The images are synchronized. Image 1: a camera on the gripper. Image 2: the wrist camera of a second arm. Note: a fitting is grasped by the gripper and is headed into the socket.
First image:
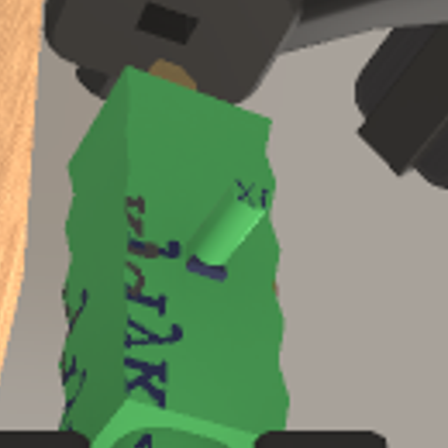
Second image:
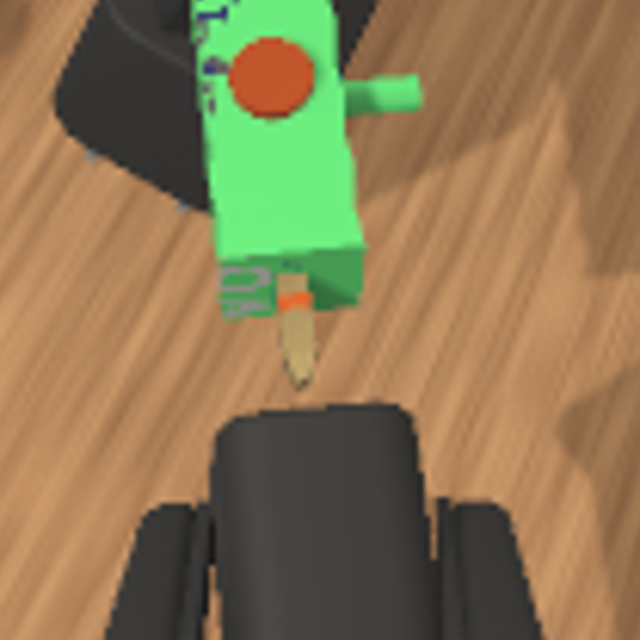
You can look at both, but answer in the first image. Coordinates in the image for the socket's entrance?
[167, 23]

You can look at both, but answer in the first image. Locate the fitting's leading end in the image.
[167, 68]

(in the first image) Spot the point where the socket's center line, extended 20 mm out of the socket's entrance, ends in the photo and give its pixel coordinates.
[166, 188]

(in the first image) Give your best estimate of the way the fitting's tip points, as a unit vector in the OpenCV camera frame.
[-0.01, -0.85, 0.53]

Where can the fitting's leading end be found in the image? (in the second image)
[302, 385]

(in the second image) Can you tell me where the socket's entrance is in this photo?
[310, 451]

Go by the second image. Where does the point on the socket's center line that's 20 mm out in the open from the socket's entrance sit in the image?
[284, 228]

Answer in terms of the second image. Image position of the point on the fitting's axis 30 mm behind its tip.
[266, 67]

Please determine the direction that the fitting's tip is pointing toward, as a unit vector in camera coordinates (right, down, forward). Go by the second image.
[0.11, 0.87, -0.48]

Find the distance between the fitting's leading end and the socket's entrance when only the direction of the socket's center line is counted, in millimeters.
6 mm

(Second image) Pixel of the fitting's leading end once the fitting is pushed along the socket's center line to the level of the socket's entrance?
[310, 451]

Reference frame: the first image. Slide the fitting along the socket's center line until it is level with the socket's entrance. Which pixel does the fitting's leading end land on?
[167, 23]

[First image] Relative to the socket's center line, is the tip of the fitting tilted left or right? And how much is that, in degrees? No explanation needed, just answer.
Left, 1°
